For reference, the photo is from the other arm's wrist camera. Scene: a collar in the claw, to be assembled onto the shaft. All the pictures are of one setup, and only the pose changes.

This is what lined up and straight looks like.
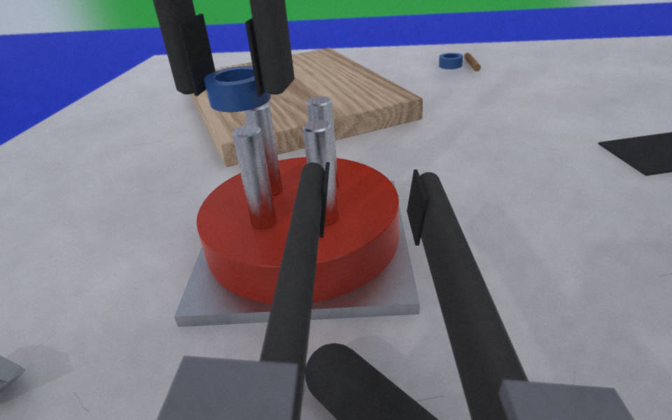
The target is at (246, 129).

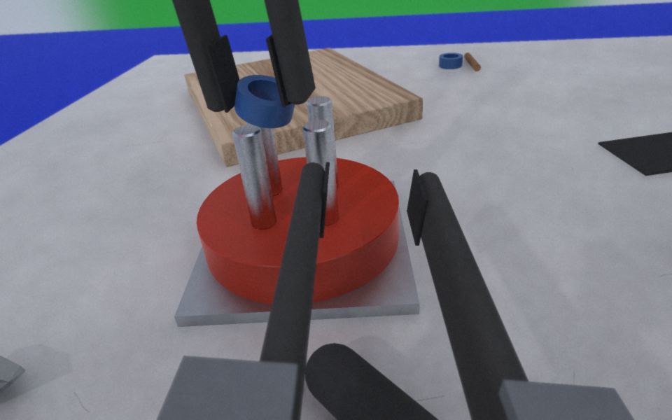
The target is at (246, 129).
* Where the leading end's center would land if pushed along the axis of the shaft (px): (265, 121)

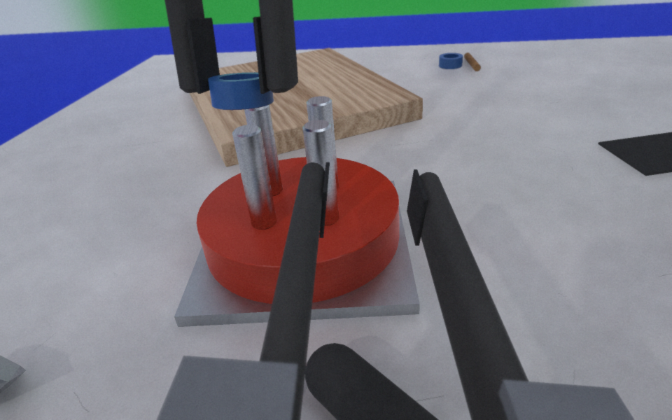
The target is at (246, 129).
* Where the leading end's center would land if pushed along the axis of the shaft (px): (248, 130)

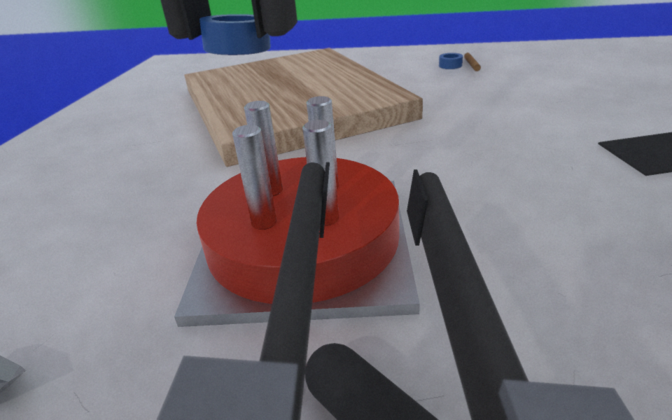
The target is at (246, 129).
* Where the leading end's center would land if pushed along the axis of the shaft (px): (252, 132)

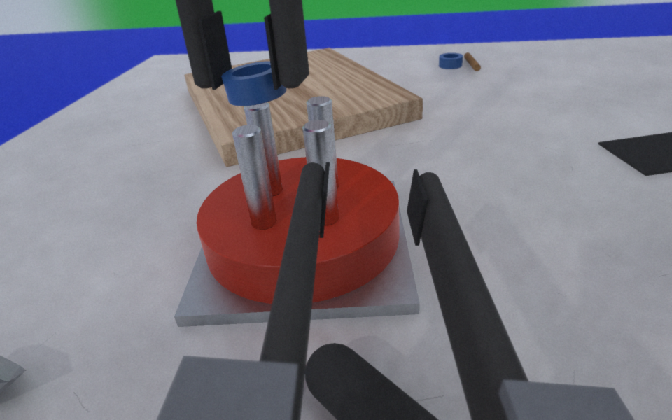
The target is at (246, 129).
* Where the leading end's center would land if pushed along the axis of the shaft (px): (262, 122)

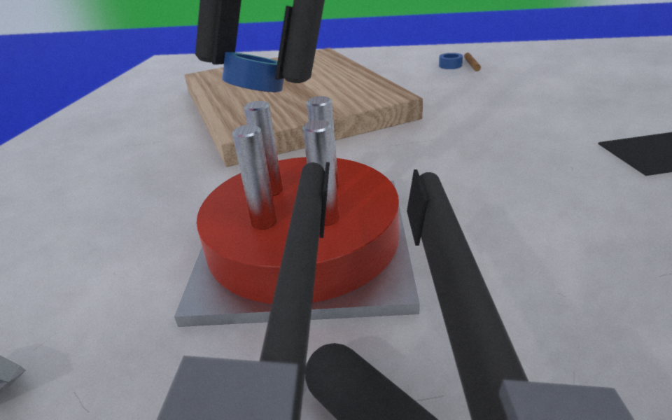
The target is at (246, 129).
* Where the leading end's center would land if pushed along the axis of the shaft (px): (259, 122)

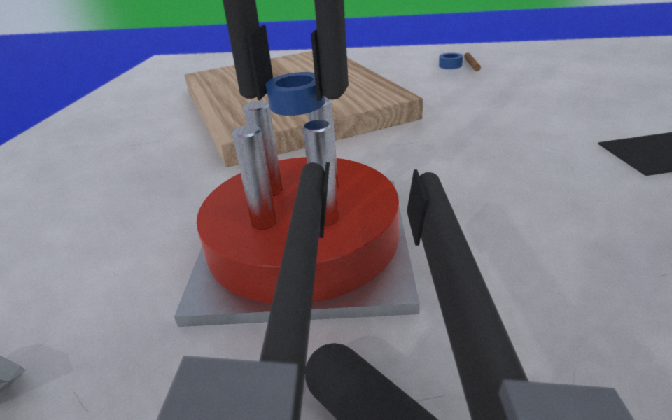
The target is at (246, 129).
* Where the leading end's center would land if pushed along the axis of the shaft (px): (298, 113)

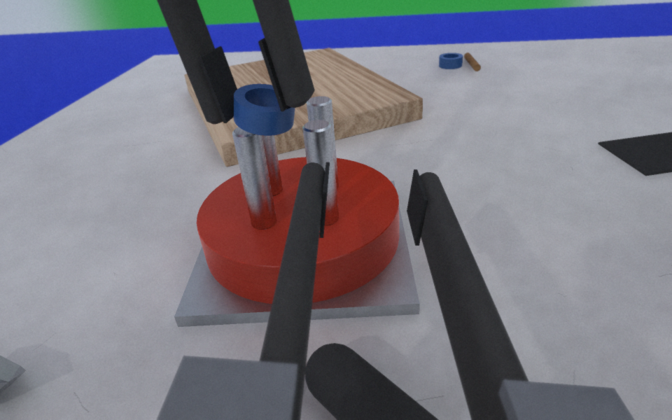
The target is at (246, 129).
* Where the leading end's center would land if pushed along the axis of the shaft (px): (265, 128)
